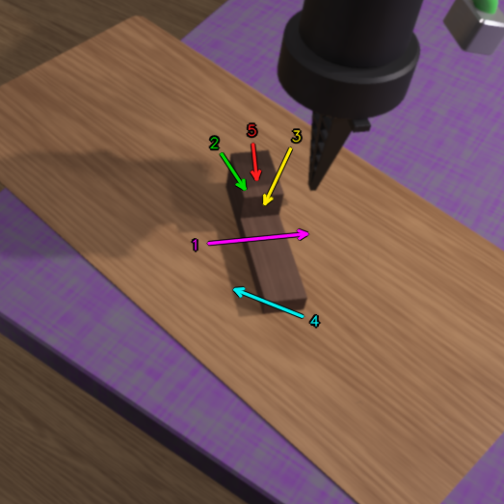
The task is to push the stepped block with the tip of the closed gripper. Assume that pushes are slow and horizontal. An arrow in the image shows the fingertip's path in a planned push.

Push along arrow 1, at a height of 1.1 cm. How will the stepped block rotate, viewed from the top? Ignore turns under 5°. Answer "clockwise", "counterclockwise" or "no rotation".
counterclockwise
